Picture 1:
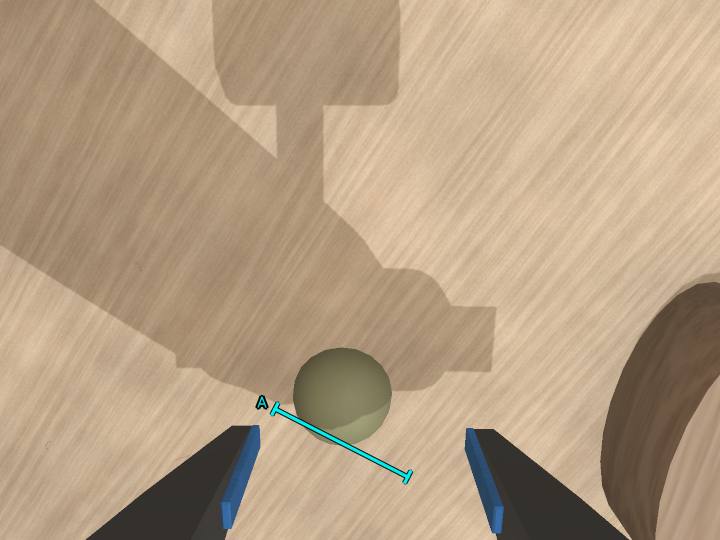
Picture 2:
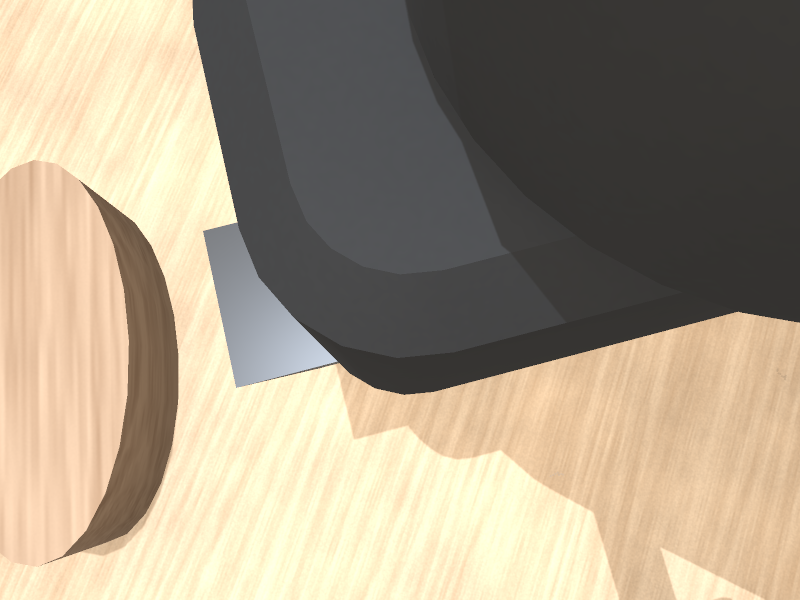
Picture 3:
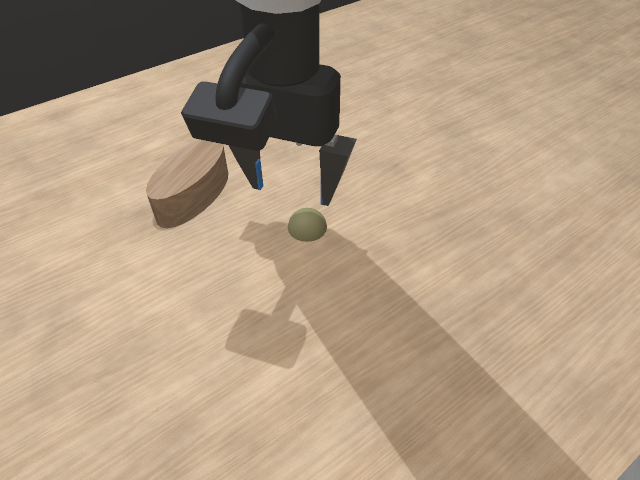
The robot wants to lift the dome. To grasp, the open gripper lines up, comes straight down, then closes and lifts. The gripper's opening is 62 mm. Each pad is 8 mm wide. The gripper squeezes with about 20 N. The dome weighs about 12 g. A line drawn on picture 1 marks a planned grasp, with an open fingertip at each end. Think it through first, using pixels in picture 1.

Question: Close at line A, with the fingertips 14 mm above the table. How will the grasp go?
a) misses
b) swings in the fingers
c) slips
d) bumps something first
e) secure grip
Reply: Open fingertips: (275, 408) and (407, 476)
Way in: clear.
The fingers overlap it by 5 mm from their tips.
They meet a corner or a slope.
That's too steep for friction to hold.
Answer: c
